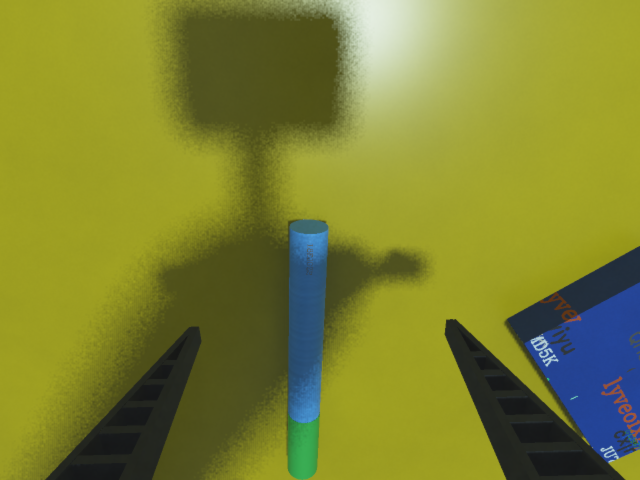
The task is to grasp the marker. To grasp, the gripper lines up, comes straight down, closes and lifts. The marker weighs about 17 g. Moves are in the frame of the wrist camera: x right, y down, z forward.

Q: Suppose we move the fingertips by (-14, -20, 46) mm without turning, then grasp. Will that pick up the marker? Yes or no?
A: No
